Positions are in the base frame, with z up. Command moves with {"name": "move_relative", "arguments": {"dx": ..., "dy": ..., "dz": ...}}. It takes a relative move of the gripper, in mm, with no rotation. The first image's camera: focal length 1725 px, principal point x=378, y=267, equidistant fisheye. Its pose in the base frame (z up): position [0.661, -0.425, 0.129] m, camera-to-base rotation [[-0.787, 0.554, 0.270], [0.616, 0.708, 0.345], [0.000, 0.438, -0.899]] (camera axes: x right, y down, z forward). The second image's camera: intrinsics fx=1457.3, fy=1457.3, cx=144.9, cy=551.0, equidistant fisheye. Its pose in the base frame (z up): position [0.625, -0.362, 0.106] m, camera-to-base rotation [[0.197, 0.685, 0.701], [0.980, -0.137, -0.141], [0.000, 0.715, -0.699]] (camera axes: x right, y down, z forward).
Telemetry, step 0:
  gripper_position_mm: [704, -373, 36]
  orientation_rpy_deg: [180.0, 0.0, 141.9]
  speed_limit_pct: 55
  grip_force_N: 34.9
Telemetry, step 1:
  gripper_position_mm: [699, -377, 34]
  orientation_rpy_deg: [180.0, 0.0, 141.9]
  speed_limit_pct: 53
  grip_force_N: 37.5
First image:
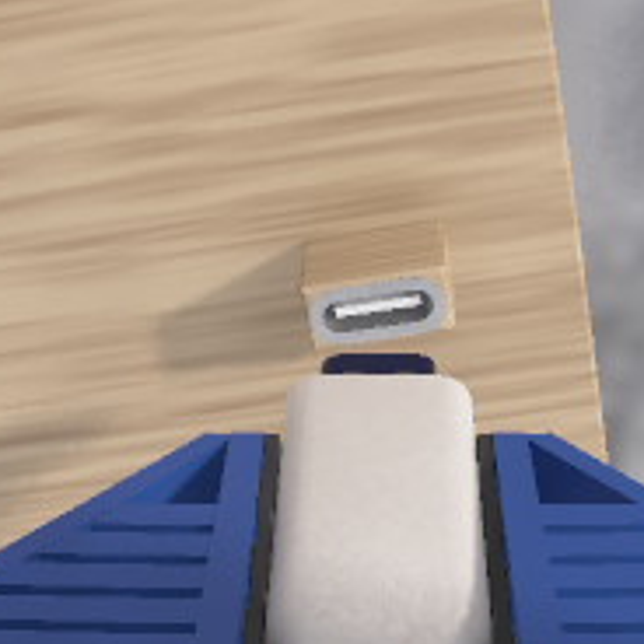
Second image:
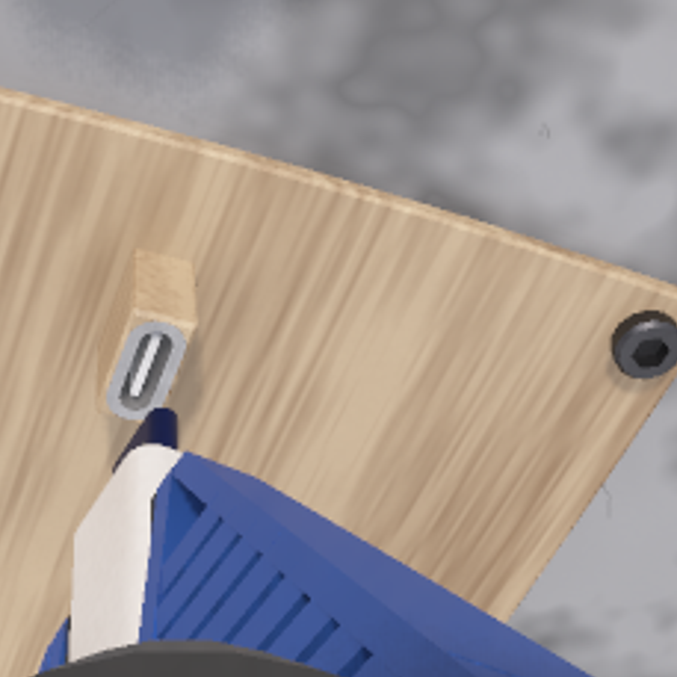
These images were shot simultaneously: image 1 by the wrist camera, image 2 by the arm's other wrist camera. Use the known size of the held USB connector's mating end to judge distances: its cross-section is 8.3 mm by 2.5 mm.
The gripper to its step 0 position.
{"name": "move_relative", "arguments": {"dx": 5, "dy": 4, "dz": 2}}
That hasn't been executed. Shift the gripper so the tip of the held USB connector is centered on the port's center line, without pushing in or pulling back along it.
{"name": "move_relative", "arguments": {"dx": 0, "dy": 0, "dz": 0}}
